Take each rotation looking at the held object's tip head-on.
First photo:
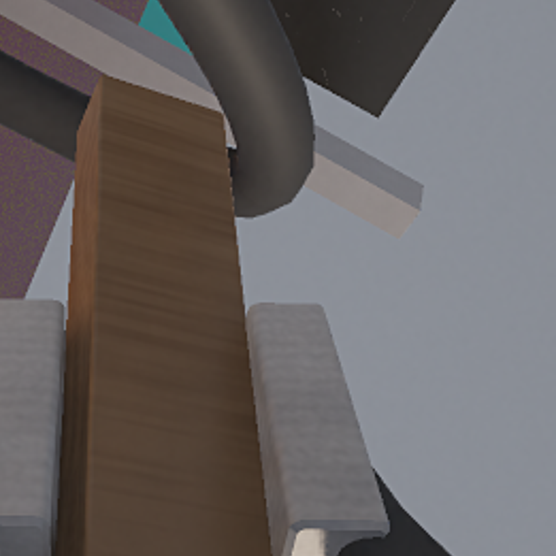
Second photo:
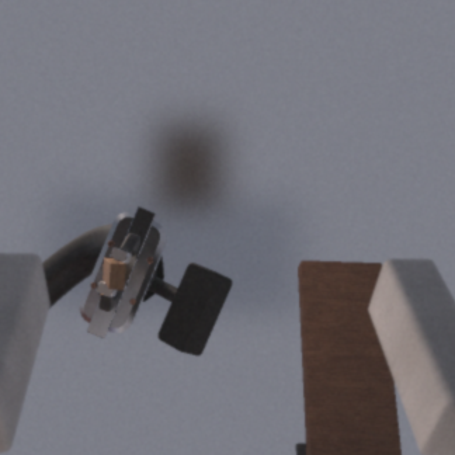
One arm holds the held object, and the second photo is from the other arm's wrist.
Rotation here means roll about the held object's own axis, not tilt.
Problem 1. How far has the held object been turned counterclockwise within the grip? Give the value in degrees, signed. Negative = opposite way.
19.0
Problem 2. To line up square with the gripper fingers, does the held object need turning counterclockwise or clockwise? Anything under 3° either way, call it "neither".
Clockwise
